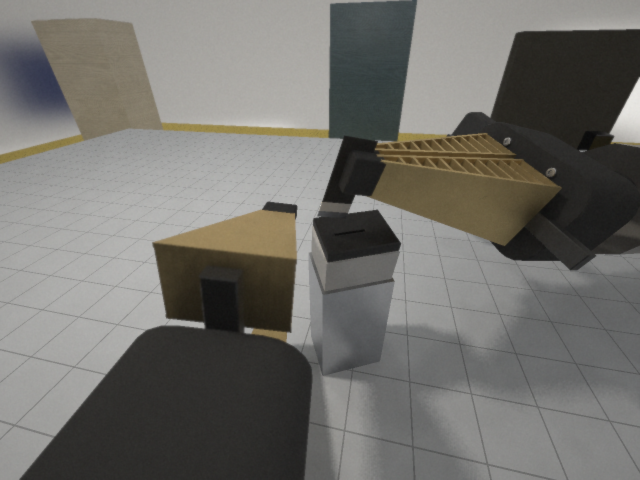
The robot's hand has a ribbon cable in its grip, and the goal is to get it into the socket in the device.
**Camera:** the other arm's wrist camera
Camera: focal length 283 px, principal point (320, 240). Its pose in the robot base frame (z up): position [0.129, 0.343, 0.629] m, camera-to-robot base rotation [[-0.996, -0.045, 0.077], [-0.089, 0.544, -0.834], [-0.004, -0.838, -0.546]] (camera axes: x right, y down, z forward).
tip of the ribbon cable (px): (331, 217)
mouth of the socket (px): (350, 232)
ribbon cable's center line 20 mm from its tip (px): (343, 187)
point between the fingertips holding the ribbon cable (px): (343, 167)
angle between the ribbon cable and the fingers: 90°
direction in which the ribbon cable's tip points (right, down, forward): [-0.26, 0.71, 0.65]
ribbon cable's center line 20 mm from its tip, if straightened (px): (334, 185)
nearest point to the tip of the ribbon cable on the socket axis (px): (352, 219)
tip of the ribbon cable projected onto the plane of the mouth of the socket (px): (330, 229)
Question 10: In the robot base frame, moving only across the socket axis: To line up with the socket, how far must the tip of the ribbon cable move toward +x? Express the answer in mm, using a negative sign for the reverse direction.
-11.4
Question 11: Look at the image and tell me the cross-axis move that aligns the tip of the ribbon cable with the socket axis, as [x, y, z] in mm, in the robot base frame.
[-11.4, 0.7, -0.7]
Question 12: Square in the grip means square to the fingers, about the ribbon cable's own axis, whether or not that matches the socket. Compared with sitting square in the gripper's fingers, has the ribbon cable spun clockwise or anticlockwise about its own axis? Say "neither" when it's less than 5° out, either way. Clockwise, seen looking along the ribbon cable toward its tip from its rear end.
neither
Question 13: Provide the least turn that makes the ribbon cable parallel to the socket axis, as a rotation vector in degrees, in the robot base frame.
[0, 13, -2]
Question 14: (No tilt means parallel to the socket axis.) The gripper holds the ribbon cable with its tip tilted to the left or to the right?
The tip is tilted to the left.
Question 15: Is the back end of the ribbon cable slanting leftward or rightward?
It slants rightward.
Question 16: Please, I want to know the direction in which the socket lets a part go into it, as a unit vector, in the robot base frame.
[0.05, -0.15, -0.99]
